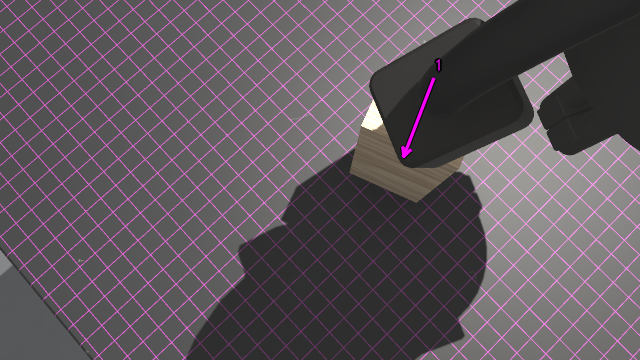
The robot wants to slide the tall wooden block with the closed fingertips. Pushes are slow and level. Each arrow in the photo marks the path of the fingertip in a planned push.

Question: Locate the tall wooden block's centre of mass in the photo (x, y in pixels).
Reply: [401, 152]

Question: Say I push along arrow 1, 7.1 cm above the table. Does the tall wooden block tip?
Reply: Yes.
